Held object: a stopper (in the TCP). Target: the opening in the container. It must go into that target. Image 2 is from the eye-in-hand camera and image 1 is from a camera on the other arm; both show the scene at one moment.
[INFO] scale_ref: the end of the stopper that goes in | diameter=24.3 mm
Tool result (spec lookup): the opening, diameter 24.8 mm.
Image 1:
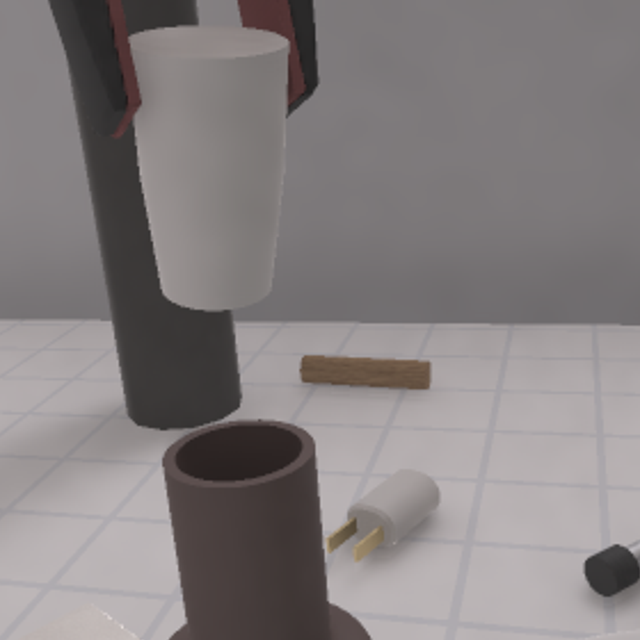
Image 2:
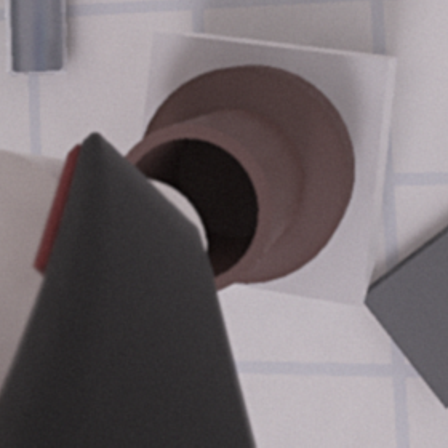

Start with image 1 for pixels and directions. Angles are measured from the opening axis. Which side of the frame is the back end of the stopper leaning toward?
Right
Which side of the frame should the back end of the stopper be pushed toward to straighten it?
Left
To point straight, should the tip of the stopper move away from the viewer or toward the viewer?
toward
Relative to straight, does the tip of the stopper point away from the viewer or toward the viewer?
away
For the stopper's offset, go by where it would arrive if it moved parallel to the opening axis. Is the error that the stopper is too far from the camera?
Yes
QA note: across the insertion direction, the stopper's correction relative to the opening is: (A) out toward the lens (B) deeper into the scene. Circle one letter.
A
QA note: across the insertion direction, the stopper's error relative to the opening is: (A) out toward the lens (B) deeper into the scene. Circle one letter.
B
